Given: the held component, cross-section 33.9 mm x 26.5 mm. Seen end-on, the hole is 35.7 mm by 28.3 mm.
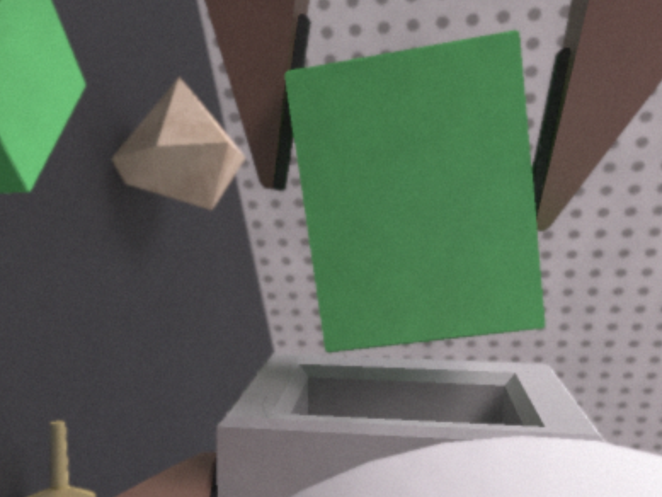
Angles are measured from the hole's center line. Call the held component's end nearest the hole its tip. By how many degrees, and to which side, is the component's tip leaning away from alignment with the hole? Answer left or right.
8.8 degrees, right
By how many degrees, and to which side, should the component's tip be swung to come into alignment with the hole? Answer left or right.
8.8 degrees, left
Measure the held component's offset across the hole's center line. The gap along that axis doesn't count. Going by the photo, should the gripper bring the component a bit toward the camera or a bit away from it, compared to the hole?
A bit toward the camera, 7 mm.
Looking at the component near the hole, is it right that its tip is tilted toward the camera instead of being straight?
No
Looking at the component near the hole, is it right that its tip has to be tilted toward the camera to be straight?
Yes
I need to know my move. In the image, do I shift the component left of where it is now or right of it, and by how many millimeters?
Left of it, 4 mm
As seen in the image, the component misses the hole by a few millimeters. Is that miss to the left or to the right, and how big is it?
To the right, 4 mm
